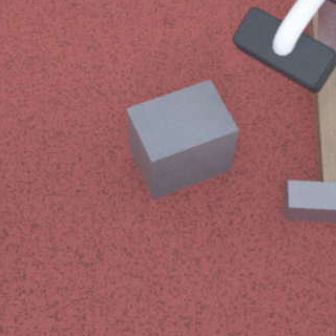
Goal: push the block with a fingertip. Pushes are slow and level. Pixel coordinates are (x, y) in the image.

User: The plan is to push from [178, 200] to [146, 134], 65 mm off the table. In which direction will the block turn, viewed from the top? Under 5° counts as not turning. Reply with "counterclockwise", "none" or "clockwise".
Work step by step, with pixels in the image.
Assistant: In the image, it goes mostly up.
The center of mass is at [180, 140]. Projected to the push's height, it's at [181, 126].
The push's line passes left of the center of mass.
Pushing up, left of the center of mass, turns it clockwise.
Answer: clockwise
